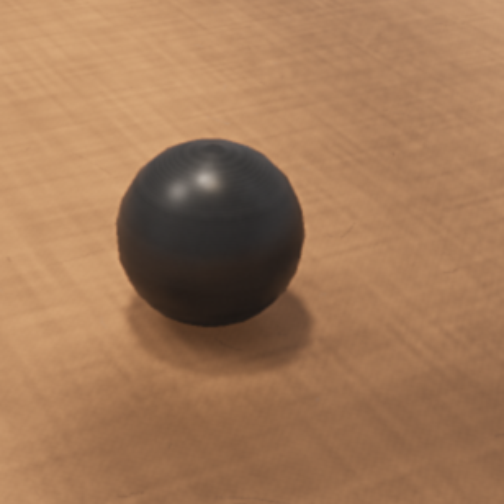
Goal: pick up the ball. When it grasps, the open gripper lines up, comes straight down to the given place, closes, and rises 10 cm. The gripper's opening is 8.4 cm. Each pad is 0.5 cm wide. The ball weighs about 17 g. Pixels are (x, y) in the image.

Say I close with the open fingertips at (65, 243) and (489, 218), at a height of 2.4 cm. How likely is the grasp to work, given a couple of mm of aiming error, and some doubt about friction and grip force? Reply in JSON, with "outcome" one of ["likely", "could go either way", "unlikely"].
{"outcome": "could go either way"}
